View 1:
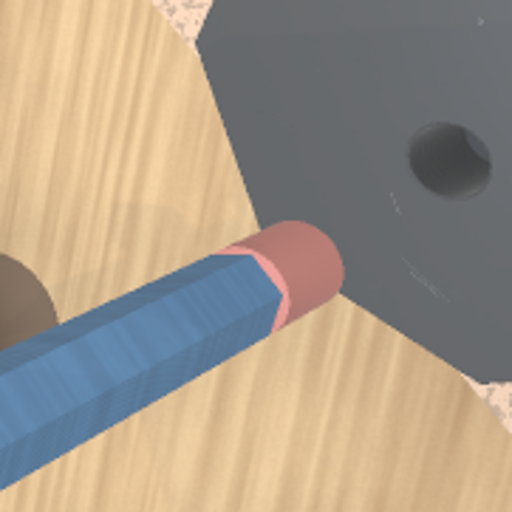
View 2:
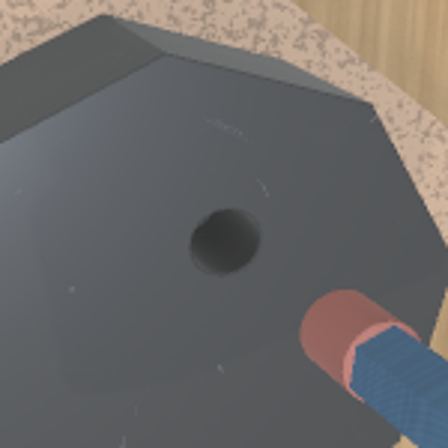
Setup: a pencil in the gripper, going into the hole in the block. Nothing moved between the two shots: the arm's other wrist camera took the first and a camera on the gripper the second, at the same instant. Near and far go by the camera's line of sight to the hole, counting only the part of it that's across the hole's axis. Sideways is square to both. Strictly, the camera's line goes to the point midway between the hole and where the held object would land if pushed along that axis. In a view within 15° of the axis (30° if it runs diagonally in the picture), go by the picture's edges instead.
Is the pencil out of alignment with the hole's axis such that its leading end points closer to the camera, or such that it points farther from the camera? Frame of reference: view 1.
closer
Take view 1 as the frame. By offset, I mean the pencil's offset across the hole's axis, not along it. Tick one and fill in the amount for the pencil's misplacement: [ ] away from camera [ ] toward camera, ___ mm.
Away from camera, 2 mm
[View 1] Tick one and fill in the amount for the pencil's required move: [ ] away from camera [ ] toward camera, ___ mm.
Toward camera, 2 mm
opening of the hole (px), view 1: (447, 161)
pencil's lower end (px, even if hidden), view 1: (304, 260)
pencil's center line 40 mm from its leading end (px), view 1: (77, 378)
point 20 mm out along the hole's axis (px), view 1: (387, 192)
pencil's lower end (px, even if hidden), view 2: (335, 324)
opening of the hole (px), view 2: (226, 242)
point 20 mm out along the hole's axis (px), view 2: (273, 287)
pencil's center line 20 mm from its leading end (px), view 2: (416, 388)
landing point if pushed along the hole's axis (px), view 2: (225, 223)
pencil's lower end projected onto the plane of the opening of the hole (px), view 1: (445, 182)
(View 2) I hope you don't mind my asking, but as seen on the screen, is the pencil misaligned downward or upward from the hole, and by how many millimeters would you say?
Upward, 3 mm
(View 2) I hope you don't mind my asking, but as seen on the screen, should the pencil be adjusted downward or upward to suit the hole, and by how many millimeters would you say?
Downward, 3 mm
